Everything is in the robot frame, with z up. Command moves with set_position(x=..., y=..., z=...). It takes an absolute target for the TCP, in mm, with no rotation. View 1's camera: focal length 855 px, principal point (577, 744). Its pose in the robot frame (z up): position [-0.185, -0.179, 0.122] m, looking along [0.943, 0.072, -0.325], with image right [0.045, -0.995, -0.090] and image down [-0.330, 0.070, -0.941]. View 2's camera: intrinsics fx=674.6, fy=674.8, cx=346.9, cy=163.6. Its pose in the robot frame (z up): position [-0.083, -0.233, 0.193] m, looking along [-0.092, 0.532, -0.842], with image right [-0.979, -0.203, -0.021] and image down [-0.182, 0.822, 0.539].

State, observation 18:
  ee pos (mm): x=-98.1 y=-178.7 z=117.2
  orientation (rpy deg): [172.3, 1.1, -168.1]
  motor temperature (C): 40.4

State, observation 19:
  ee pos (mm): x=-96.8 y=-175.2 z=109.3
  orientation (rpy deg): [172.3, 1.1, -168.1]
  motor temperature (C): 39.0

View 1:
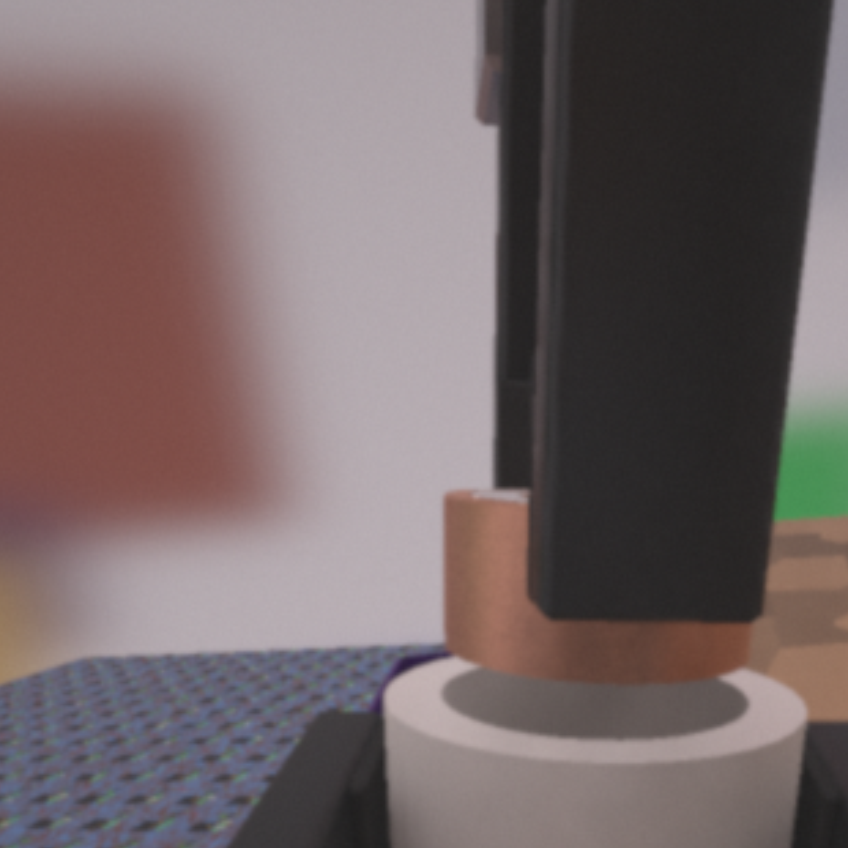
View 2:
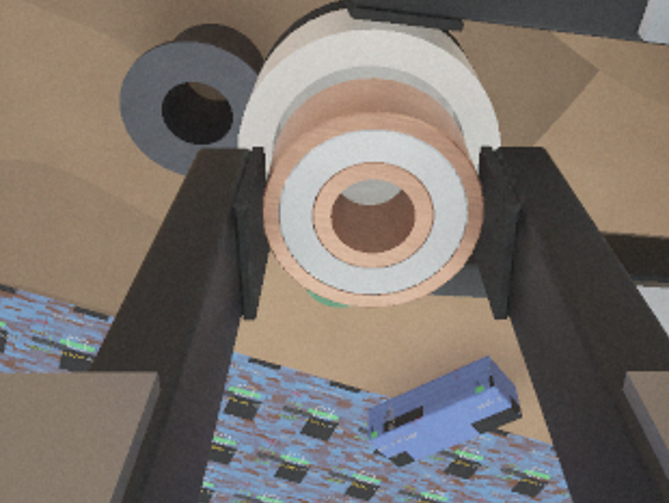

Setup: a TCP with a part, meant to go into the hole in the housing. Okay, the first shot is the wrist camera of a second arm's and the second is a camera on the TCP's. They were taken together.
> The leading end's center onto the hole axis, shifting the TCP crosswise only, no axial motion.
set_position(x=-96.7, y=-175.2, z=109.3)

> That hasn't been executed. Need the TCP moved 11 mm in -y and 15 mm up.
set_position(x=-96.8, y=-186.2, z=124.3)
